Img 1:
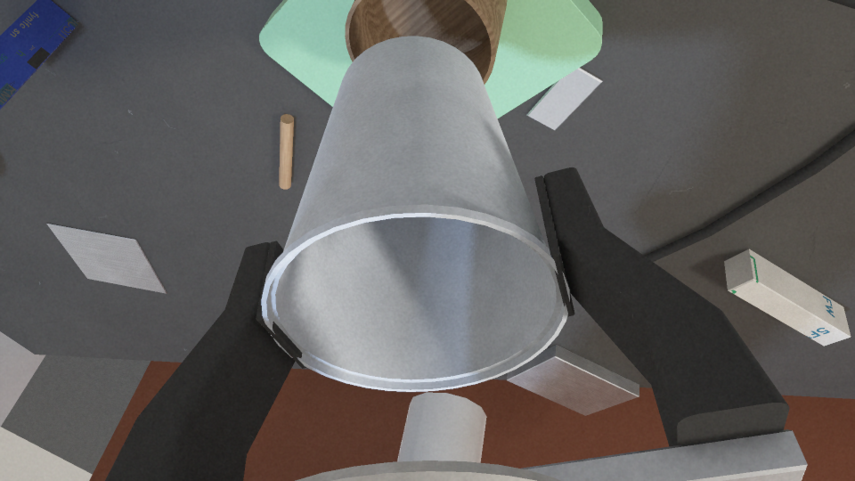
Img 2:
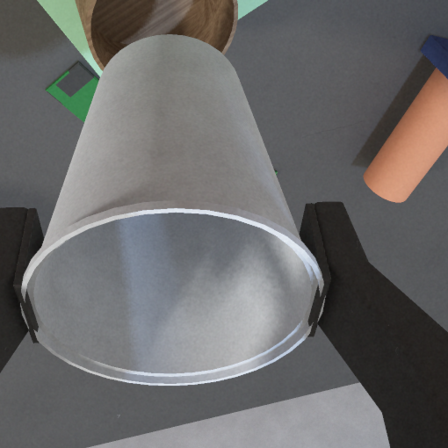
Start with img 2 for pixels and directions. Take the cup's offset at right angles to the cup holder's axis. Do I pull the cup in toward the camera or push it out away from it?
Pull it in toward the camera, 1.7 mm.

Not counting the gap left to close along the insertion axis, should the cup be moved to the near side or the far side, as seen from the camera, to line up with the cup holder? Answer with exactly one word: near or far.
near

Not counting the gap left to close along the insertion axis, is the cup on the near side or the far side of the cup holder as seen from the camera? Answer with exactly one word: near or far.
far

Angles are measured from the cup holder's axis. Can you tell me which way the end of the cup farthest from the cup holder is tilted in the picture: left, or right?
Left

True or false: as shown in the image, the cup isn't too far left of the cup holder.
False

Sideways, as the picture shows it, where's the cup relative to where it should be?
Too far left

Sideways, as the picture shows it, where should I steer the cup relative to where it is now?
Further right
